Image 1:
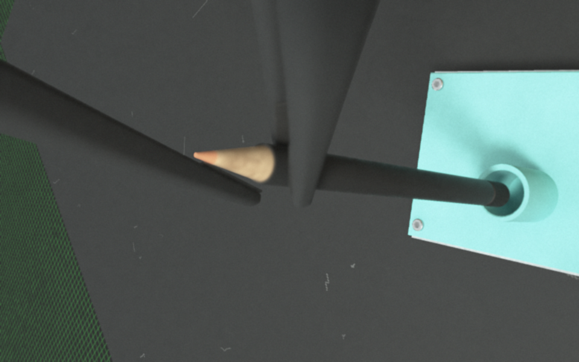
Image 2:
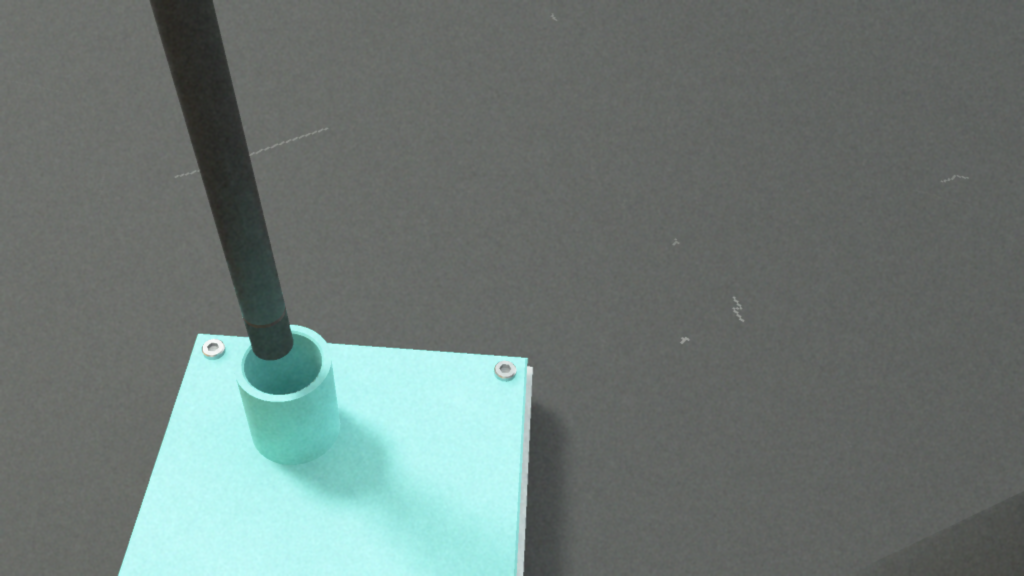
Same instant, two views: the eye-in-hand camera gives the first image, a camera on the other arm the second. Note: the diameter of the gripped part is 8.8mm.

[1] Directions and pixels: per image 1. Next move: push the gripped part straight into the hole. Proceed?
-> Yes. It's lined up and straight, so push it straight in.
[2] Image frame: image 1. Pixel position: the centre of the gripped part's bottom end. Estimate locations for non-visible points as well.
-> (498, 194)
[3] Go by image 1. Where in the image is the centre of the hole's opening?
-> (500, 192)
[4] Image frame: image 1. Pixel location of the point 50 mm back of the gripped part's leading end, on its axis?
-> (423, 184)
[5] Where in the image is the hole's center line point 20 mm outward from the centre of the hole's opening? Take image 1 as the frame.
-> (472, 190)
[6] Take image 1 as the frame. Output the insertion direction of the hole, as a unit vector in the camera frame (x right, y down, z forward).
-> [0.72, 0.06, 0.69]
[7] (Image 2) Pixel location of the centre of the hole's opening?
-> (282, 362)
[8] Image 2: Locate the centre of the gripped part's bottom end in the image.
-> (273, 346)
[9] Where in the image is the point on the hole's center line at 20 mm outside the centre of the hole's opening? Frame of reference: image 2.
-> (271, 303)
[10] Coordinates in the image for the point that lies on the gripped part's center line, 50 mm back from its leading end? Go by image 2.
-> (228, 177)
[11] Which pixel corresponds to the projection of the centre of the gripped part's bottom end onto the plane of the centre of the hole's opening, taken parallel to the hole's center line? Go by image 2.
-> (276, 359)
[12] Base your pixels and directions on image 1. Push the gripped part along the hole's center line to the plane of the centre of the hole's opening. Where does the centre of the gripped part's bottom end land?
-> (504, 195)
